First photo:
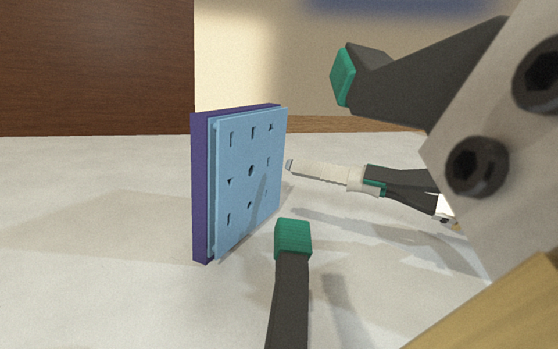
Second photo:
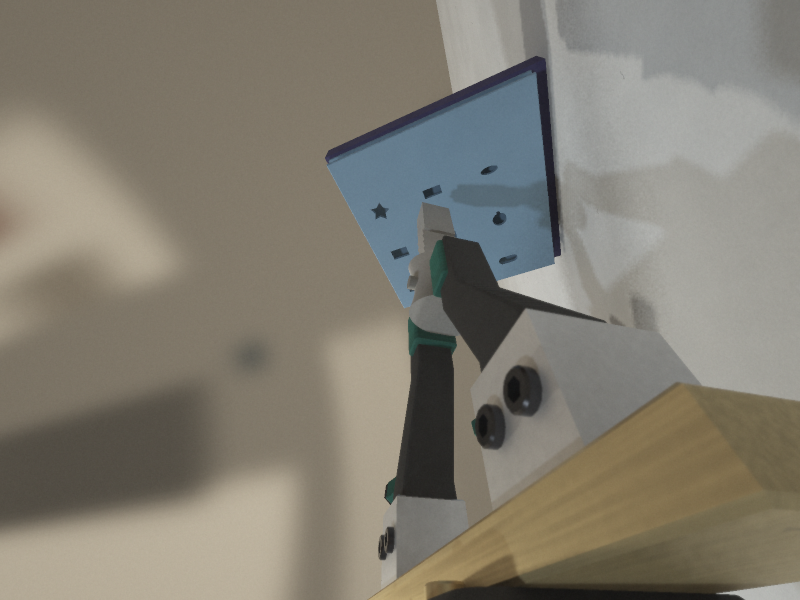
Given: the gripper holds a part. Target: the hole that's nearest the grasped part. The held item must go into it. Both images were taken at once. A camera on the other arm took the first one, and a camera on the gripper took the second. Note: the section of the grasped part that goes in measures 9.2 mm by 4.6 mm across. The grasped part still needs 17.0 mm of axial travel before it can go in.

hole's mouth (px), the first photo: (268,162)
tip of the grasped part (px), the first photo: (286,164)
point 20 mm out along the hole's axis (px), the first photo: (289,167)
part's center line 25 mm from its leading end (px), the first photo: (314,170)
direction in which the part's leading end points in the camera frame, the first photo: [-0.92, -0.20, 0.34]
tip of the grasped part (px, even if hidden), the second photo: (431,208)
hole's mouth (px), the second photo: (432,192)
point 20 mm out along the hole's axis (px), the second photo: (435,209)
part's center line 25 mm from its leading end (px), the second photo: (435,232)
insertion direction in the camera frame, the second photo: [0.00, -0.67, 0.74]
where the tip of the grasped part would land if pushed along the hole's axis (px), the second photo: (429,194)
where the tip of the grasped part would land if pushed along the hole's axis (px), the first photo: (268,160)
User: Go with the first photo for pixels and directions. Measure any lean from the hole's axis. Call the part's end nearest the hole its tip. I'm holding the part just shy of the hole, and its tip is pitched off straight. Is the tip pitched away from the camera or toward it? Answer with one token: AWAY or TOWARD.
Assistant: TOWARD
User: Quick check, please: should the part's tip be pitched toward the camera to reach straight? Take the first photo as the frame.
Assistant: No
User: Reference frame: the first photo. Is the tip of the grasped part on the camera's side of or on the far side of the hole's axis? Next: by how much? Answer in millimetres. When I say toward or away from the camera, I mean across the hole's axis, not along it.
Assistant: 1.1 mm to the camera's side
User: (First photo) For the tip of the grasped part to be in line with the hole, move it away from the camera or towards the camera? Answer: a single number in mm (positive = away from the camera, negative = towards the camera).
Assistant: +1.1
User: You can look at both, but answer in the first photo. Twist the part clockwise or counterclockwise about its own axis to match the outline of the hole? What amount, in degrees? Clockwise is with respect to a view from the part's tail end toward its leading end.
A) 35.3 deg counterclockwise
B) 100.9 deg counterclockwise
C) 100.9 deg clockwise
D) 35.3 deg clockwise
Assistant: A
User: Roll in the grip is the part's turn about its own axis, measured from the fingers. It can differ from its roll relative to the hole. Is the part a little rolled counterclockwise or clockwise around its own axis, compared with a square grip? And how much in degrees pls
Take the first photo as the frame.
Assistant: 0.0 deg
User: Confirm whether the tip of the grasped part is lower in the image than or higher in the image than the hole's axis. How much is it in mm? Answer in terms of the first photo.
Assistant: 1.6 mm higher
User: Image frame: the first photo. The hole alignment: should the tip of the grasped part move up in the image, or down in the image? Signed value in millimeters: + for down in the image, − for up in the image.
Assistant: +1.6
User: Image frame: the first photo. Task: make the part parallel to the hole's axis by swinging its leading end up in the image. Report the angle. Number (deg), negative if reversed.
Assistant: +0.9
